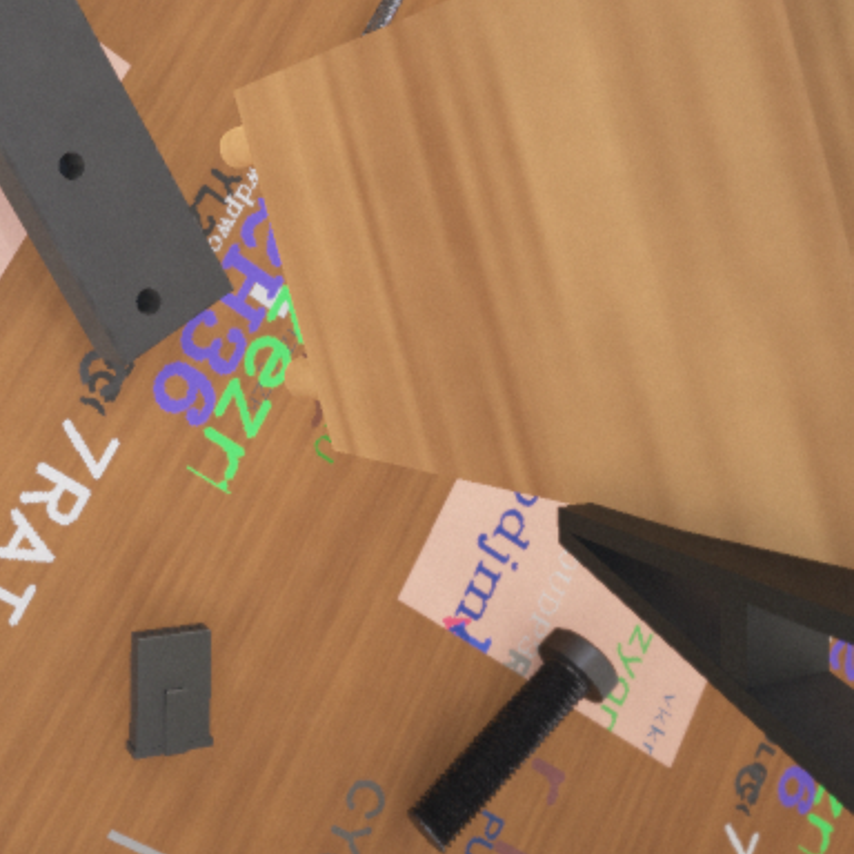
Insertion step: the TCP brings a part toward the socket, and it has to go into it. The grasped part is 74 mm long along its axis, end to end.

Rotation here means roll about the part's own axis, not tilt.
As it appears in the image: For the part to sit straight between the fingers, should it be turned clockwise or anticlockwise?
clockwise

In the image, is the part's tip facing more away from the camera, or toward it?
away
